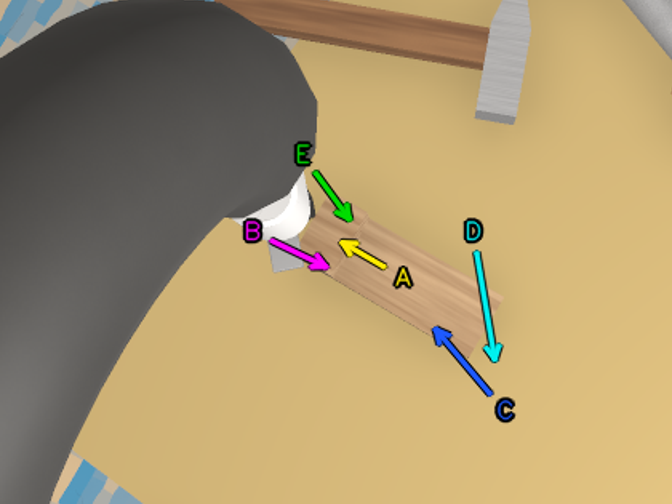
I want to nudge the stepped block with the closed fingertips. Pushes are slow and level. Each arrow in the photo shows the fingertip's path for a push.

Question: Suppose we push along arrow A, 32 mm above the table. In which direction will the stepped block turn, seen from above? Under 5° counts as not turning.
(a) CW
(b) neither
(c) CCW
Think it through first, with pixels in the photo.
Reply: The push goes from [384, 266] to [342, 242].
In the photo, it goes mostly left.
The center of mass is at [382, 266].
The push's line passes through the center of mass.
Pushing left, through the center of mass, slides it with almost no turn.
Answer: b
